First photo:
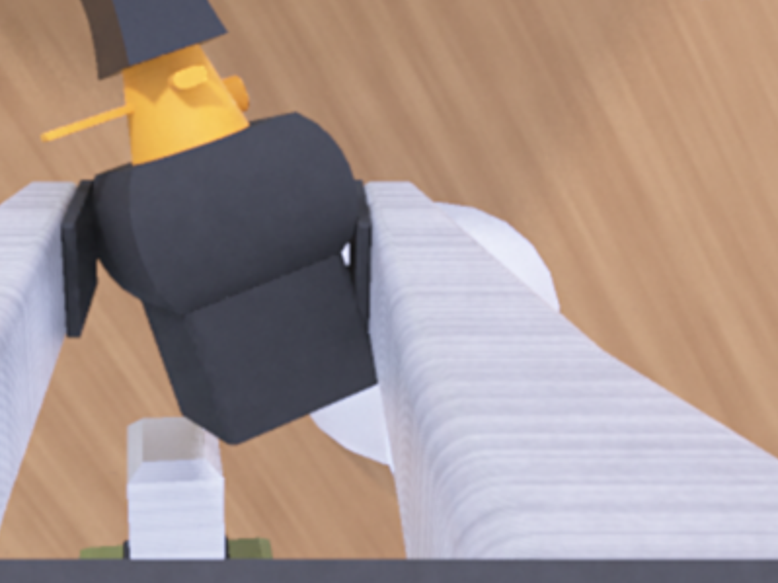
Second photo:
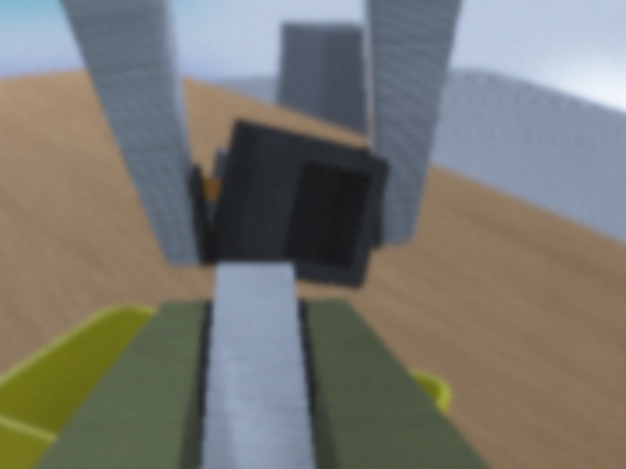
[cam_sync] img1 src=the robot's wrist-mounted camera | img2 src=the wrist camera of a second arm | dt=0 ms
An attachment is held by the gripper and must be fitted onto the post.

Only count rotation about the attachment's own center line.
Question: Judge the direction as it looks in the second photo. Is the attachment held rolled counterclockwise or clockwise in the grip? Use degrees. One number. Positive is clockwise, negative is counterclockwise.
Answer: 18.6

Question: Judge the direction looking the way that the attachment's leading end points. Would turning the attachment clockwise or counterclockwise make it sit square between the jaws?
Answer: clockwise

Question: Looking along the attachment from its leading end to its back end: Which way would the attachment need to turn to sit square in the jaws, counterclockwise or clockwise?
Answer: counterclockwise
